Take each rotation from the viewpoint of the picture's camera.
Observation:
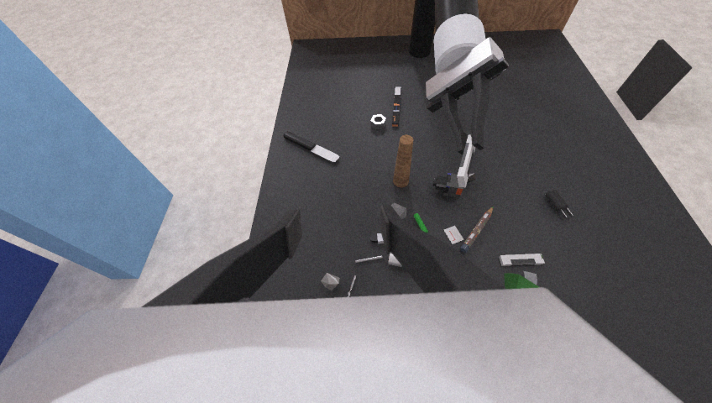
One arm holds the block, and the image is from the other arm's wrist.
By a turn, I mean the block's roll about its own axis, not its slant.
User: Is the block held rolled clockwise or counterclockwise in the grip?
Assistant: clockwise
